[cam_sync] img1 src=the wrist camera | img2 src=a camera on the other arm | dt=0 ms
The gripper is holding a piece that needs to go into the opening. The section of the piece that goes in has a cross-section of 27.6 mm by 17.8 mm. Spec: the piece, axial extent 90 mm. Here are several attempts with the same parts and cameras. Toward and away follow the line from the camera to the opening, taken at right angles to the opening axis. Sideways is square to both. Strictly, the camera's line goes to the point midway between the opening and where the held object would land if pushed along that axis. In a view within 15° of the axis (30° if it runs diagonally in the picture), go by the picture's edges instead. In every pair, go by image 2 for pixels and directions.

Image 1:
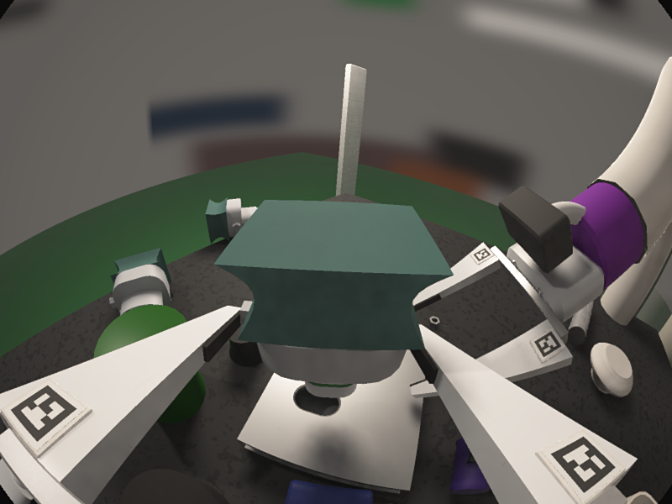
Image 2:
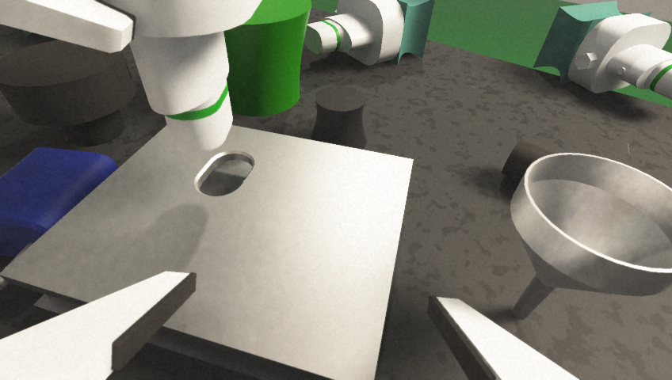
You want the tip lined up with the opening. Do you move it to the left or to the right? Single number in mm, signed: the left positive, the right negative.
-4

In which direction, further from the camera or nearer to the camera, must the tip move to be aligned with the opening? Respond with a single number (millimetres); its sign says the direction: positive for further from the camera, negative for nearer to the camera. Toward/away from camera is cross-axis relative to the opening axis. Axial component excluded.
6

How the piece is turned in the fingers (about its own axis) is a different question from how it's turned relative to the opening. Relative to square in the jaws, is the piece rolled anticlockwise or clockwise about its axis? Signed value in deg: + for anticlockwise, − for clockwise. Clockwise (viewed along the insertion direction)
0

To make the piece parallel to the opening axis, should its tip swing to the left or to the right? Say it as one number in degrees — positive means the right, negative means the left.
1

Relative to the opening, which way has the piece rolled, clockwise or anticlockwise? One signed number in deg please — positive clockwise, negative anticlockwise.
-15
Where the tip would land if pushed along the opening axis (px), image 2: (218, 183)

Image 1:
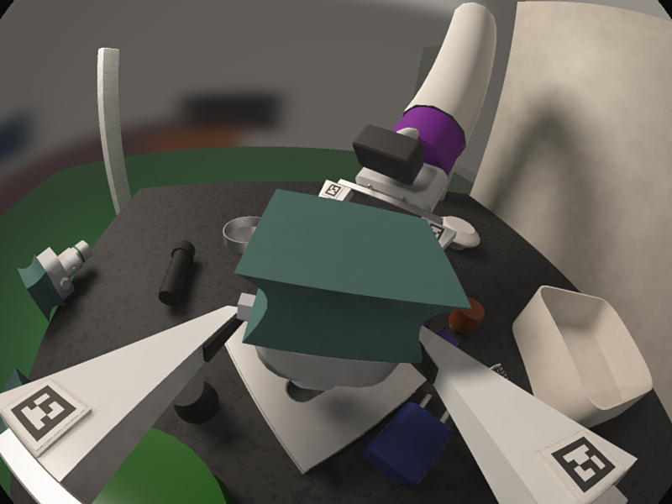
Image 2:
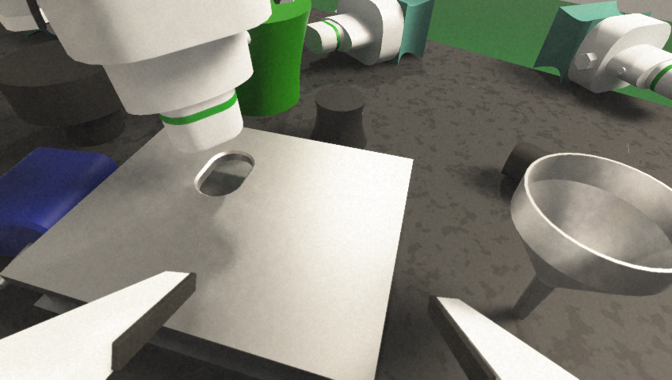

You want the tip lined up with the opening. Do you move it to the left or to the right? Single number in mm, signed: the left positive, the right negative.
-3

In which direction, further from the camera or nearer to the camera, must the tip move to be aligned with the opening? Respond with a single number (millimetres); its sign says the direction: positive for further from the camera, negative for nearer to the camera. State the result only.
-2

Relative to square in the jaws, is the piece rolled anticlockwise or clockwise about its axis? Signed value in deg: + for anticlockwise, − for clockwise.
2

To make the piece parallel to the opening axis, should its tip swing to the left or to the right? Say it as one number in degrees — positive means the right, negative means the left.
-4

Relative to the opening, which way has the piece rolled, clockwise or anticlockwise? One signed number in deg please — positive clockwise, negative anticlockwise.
38
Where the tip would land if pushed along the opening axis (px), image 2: (218, 170)
